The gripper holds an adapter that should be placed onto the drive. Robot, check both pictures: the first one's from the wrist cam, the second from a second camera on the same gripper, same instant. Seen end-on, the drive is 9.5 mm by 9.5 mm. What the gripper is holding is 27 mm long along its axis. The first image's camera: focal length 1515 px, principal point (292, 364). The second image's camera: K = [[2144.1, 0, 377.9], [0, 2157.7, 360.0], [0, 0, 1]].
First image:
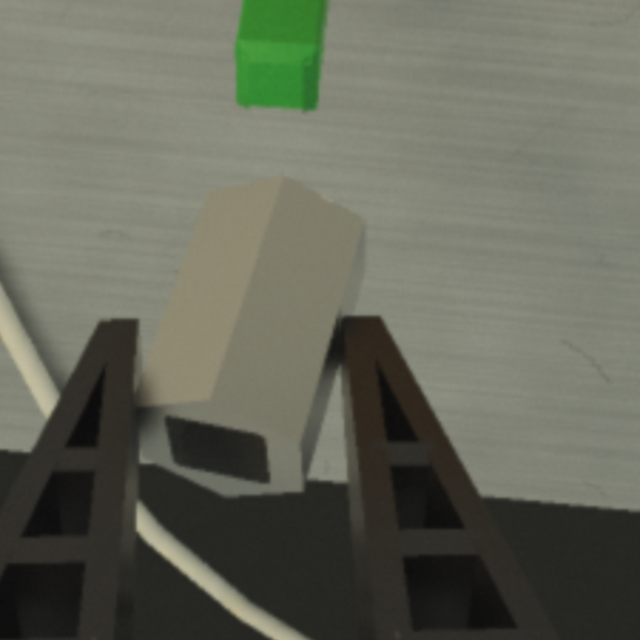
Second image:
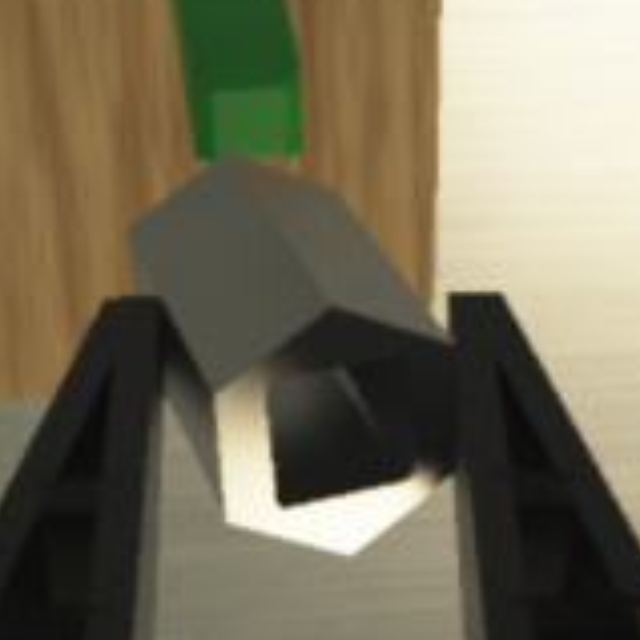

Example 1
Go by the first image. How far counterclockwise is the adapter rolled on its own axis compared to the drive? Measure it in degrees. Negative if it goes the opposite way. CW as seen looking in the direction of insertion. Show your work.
Across its leading end, its midline runs from (212, 217) to (365, 245)
Matched to the drive, that would run from (212, 216) to (365, 246)
So it's rolled about 1° counterclockwise
Answer: 1
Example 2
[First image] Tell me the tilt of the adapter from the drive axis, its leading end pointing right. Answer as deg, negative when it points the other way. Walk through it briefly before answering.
Leading end at (288, 231)
20 mm back along its center line: (237, 391)
If it were straight, that would be at (271, 377)
The difference has a component of 32.1 px left
At about 10.35 px/mm, that's 32.1 / 10.35 = 3.1 mm
Its tail end leans asin(3.1 / 20) = 9° that way, so its leading end points right
Answer: 9
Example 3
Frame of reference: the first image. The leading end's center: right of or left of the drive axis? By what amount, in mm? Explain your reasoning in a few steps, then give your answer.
Leading end at (288, 231), drive at (275, 85)
Gap along the axis ≈ 22.3 mm
Pushed straight on, it lands at (304, 94)
Its miss has a component of 29.8 px right
Scale that way ≈ 8.8 px/mm
Offset = 29.8 / 8.8 = 3.4 mm
Answer: 3.4 mm right
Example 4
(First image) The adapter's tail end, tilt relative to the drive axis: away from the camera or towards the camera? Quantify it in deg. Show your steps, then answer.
If it were straight, the adapter would be seen about 45° from end-on
It's seen about 55° from end-on
Its tail end leans 55 - 45 = 10° away from the camera, so its leading end points towards the camera
Answer: 10 degrees away
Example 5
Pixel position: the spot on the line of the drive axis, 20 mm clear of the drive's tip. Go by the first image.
(259, 206)
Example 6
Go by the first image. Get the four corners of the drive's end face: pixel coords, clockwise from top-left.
(241, 55), (310, 59), (309, 114), (242, 110)
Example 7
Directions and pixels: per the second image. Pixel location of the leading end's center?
(236, 264)
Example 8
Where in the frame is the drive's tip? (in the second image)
(249, 121)
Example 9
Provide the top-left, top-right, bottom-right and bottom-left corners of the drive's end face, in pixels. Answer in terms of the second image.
(201, 84), (294, 77), (296, 157), (205, 164)
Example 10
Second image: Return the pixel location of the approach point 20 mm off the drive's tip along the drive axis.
(276, 255)
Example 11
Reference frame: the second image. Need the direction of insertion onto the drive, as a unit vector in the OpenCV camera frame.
[-0.15, -0.60, 0.78]
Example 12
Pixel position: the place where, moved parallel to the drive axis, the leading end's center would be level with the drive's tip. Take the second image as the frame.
(210, 113)
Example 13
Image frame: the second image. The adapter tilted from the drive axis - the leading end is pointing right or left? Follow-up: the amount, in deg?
11 degrees left
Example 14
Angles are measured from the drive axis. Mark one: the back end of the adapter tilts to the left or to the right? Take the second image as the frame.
right
